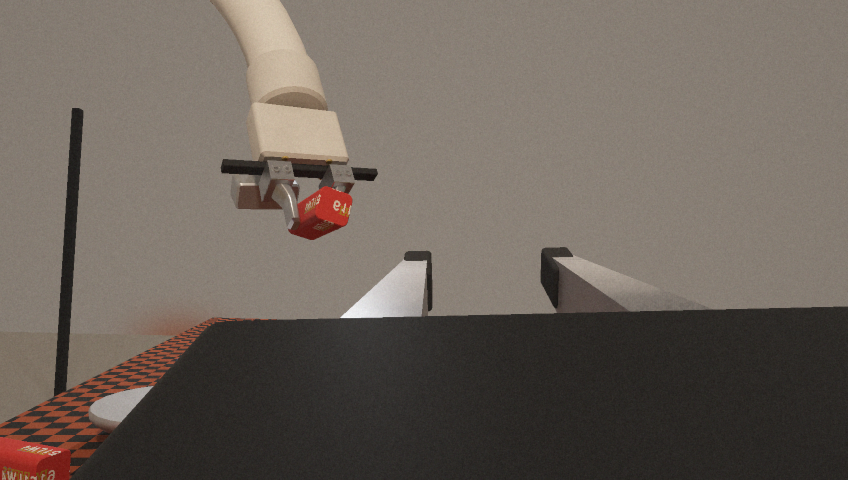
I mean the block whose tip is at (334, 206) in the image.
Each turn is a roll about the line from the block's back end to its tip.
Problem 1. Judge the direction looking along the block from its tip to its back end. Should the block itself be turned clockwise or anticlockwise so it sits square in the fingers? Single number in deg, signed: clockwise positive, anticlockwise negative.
-18
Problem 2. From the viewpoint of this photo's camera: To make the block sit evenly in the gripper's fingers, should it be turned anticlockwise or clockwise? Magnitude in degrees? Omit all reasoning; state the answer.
anticlockwise, 18°
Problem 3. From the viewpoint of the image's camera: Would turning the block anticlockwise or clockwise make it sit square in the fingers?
anticlockwise
